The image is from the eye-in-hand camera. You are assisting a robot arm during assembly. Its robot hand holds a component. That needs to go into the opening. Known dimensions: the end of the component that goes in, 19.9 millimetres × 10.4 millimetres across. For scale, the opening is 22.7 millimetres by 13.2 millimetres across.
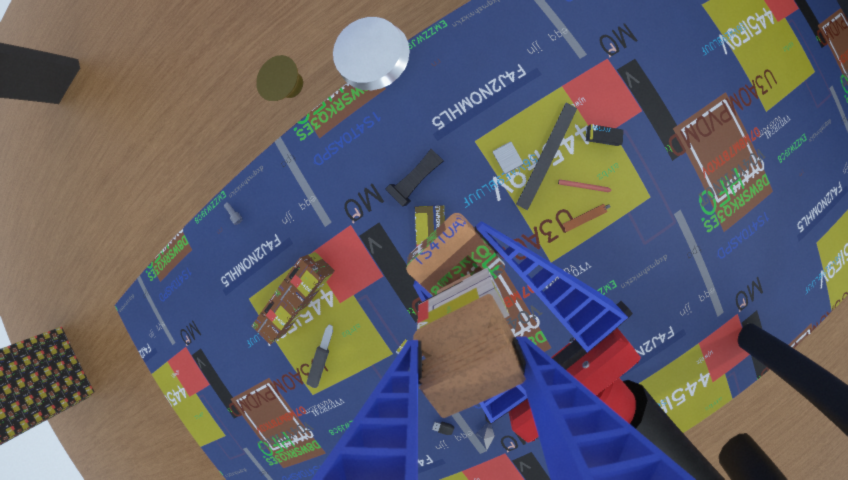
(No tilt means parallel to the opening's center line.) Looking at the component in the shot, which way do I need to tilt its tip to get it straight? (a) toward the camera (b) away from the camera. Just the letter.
a
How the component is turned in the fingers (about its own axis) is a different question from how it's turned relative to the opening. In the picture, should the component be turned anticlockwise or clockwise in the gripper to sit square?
clockwise
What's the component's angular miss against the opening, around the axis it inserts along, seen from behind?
14 degrees clockwise
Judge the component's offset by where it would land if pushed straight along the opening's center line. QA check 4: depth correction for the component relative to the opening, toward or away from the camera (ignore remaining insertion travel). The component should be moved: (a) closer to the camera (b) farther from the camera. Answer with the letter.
a
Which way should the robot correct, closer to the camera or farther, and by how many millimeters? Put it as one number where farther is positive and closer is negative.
-4.2 mm
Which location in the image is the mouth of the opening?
(460, 276)
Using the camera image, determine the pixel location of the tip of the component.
(457, 289)
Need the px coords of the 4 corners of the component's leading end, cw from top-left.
(438, 290), (469, 273), (477, 288), (446, 304)
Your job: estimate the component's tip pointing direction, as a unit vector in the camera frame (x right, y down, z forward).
[0.01, -0.29, 0.96]
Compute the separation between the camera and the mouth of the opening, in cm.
21.6 cm
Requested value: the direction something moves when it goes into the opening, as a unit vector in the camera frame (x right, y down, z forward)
[-0.01, -0.32, 0.95]
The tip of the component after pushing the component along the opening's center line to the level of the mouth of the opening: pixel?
(456, 284)
